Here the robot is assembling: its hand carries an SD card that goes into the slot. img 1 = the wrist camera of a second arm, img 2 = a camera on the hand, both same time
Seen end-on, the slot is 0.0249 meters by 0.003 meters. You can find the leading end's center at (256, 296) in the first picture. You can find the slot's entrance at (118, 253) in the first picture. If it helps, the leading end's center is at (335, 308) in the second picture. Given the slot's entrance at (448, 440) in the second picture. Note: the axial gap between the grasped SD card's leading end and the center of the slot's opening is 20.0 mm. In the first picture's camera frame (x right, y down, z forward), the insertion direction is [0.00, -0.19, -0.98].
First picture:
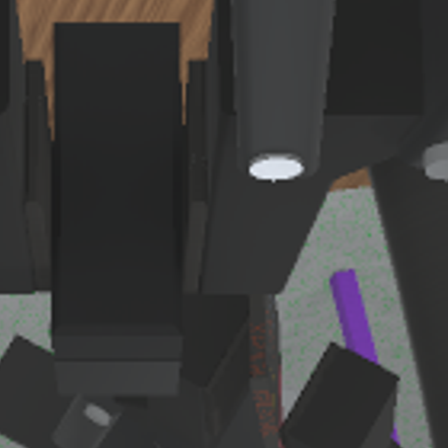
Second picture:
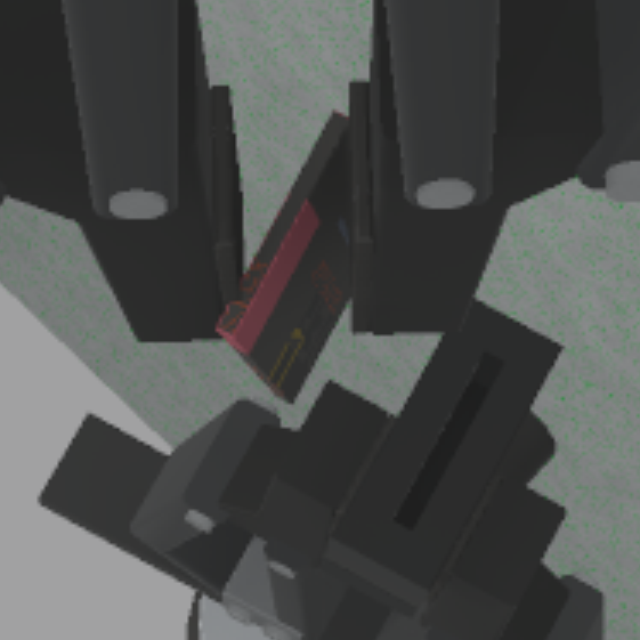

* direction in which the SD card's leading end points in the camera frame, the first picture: [-0.16, -0.34, -0.93]
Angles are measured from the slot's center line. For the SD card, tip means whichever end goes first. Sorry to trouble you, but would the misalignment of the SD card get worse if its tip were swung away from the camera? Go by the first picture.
Yes
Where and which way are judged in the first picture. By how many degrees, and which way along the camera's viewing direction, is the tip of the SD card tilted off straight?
8° away from the camera
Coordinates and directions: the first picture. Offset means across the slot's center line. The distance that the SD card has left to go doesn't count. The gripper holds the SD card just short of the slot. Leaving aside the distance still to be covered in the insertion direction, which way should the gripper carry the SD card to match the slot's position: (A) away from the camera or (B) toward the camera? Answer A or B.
B
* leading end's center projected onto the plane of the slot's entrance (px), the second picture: (325, 360)
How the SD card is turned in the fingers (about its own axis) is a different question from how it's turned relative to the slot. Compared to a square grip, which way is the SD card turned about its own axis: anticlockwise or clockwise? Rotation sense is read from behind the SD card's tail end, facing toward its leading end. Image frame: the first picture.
clockwise
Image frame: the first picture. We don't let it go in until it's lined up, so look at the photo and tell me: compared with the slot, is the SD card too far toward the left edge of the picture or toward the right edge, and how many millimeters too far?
Toward the right edge, 18.1 mm
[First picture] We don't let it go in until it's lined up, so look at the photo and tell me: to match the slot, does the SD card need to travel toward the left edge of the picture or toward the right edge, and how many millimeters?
Toward the left edge, 18.1 mm
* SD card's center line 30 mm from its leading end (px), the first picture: (274, 391)
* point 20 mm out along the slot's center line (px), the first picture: (119, 306)
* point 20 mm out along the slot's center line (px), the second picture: (470, 396)
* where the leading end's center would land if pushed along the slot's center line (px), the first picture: (268, 242)
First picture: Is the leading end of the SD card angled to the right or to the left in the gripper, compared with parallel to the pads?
left
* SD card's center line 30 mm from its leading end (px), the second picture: (287, 229)
